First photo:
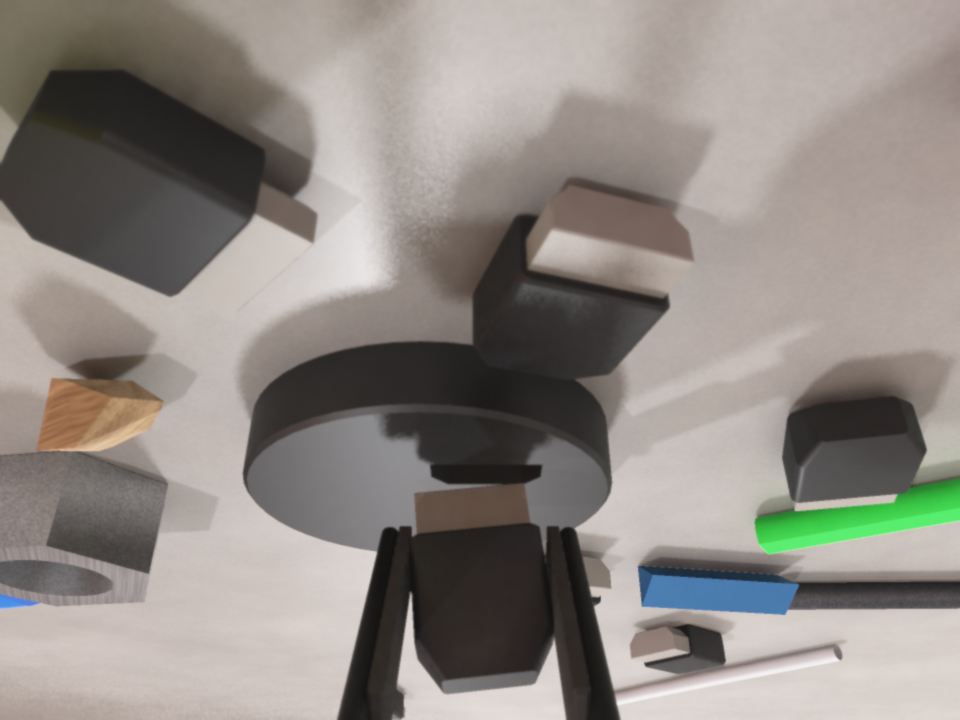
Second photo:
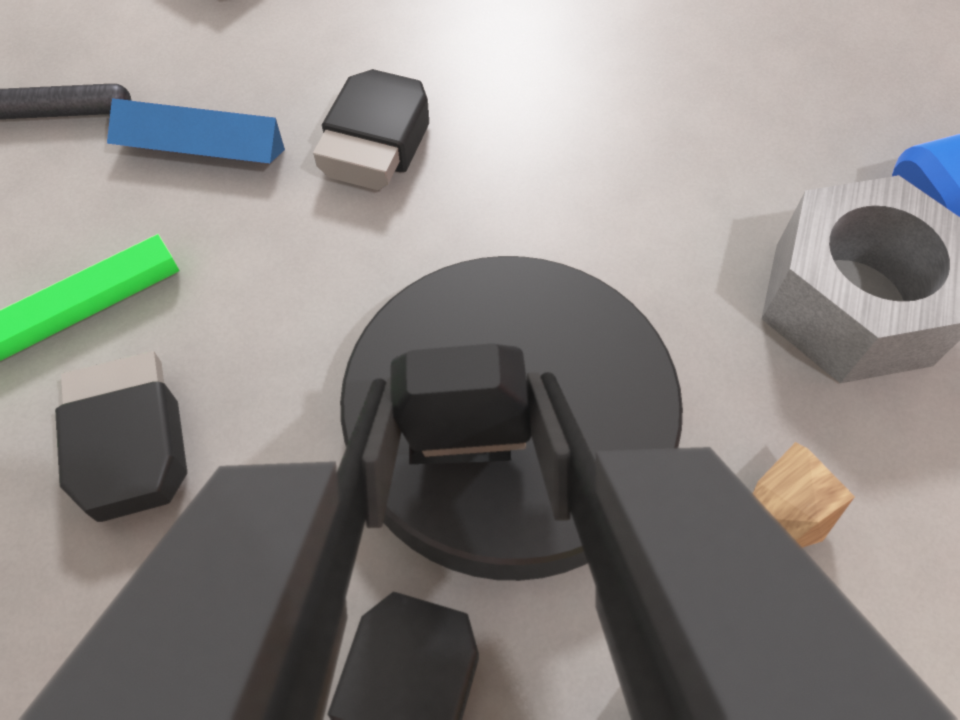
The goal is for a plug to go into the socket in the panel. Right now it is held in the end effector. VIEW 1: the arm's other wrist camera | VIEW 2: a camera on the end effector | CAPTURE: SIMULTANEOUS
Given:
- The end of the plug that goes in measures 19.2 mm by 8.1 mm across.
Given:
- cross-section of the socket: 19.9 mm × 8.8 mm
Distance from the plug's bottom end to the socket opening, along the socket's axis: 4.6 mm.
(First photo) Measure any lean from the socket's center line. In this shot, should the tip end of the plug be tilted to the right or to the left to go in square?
It should be tilted to the right.

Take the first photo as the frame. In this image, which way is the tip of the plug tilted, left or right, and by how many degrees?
Left, 6 degrees

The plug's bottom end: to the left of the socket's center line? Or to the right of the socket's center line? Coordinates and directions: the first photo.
left

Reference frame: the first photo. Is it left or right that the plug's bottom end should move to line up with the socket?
right

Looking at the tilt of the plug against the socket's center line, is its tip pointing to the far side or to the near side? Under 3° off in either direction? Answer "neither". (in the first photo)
far side

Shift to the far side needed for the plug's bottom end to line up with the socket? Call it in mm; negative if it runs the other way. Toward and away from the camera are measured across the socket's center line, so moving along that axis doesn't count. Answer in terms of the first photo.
0.3
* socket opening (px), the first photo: [486, 474]
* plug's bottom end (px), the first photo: [469, 498]
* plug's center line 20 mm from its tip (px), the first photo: [481, 607]
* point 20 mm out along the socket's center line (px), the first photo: [486, 584]
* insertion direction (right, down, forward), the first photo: [0.00, -0.85, 0.53]
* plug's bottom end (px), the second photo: [474, 432]
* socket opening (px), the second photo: [459, 441]
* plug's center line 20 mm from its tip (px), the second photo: [461, 395]
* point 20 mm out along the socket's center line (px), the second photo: [457, 396]
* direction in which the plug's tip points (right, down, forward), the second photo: [0.10, 0.40, 0.91]
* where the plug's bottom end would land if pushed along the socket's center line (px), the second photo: [474, 442]
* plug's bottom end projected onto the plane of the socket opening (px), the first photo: [469, 474]
